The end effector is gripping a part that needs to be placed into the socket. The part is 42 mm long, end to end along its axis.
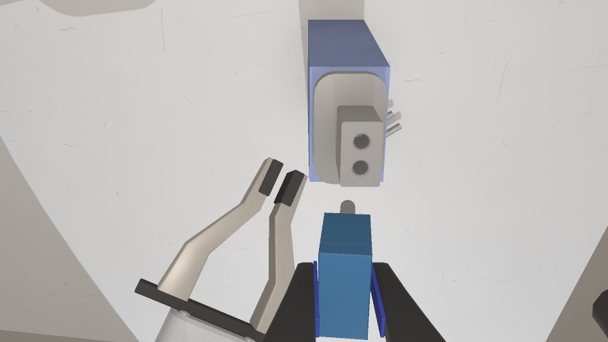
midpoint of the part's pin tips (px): (347, 223)
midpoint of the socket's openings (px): (361, 155)
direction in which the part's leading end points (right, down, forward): [0.10, -0.35, 0.93]
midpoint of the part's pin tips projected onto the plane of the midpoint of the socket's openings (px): (336, 165)

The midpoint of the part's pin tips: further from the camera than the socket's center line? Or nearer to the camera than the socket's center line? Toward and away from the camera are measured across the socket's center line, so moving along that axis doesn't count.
further

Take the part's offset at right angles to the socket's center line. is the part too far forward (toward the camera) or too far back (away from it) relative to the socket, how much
too far back, 1.7 mm

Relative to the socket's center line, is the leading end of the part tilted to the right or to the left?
right
